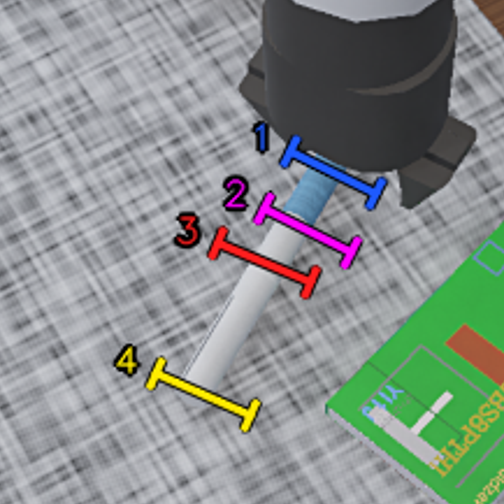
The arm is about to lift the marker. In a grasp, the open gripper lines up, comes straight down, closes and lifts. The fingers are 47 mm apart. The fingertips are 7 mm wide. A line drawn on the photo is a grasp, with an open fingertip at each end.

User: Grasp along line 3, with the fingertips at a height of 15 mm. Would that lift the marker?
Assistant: No
